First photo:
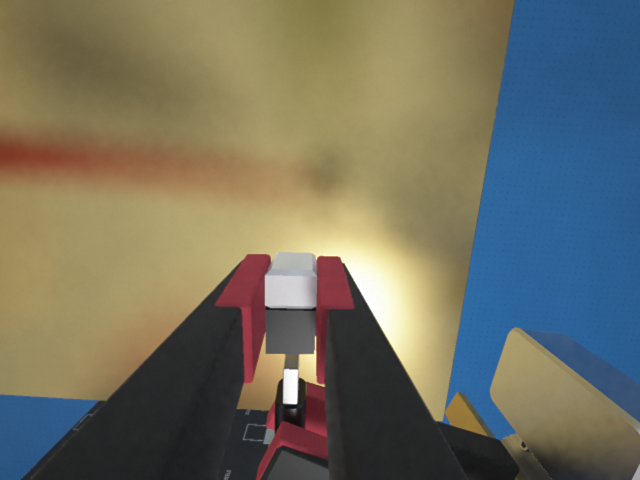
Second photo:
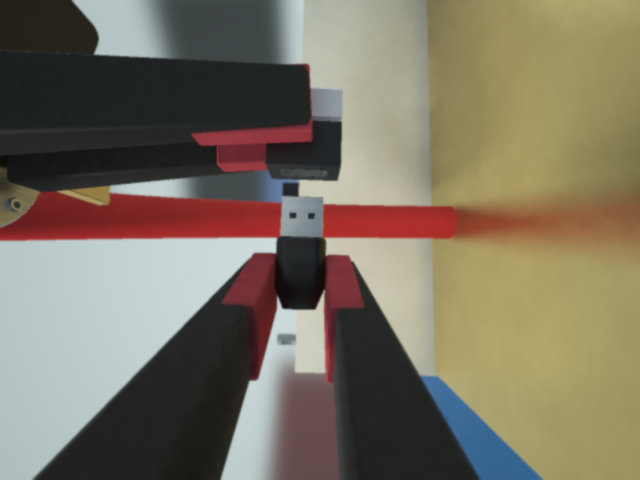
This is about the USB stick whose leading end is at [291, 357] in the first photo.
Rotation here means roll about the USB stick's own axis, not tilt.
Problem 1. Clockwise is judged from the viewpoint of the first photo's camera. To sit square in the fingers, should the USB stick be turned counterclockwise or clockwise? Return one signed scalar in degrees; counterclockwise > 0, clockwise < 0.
0
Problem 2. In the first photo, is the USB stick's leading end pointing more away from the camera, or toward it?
Toward
